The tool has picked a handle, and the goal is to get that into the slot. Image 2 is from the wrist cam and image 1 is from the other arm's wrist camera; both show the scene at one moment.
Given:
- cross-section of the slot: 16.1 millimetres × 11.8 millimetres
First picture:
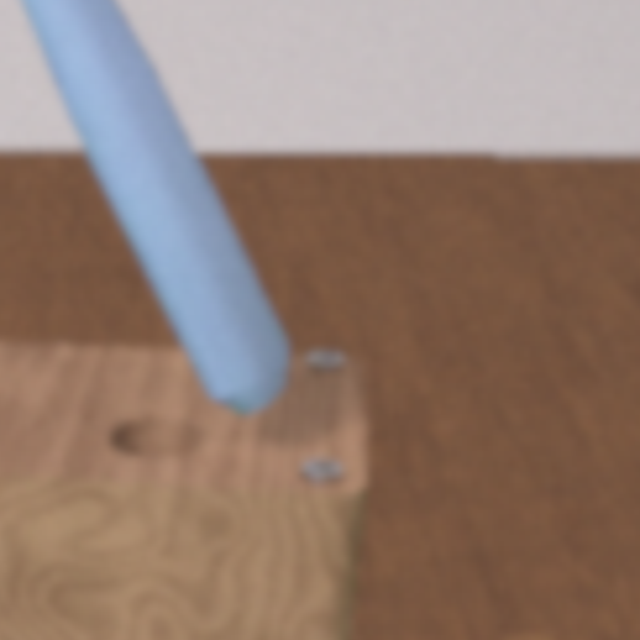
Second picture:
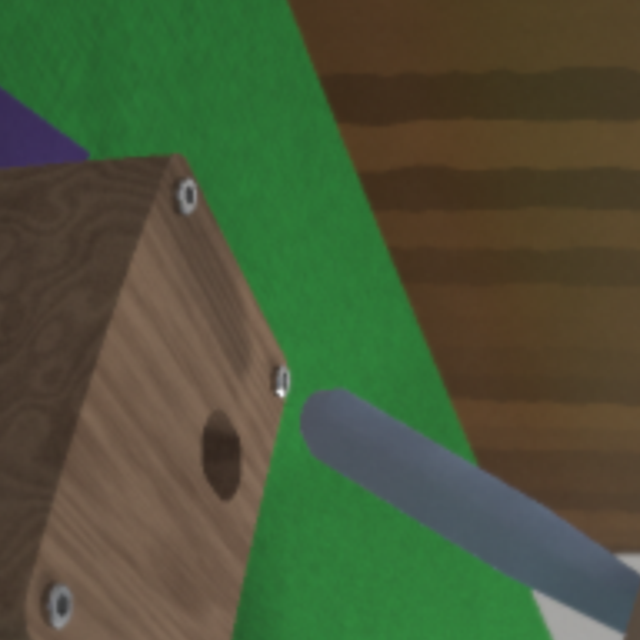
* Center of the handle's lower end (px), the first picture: [261, 397]
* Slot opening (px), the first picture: [155, 437]
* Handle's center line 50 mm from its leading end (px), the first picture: [81, 31]
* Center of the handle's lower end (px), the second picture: [310, 412]
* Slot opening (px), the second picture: [222, 455]
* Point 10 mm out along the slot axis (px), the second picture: [283, 456]
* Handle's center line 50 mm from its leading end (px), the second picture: [570, 568]
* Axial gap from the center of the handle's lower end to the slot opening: 8.9 mm
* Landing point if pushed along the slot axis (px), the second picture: [259, 411]
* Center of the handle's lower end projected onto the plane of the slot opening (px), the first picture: [256, 465]

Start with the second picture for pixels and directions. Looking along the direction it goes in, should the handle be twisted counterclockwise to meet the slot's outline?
Yes.

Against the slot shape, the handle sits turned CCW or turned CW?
CW

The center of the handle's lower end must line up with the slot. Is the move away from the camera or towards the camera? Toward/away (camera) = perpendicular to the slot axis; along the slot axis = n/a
Towards

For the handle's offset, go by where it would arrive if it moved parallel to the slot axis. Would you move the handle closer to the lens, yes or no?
Yes

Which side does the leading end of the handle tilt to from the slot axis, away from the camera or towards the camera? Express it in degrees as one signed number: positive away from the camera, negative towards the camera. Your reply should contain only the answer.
11.4

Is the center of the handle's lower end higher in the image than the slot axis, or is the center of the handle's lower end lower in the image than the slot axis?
Higher

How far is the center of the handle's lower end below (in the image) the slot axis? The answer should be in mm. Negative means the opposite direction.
-6.9

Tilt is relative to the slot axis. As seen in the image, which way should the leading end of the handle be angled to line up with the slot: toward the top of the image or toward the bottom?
bottom
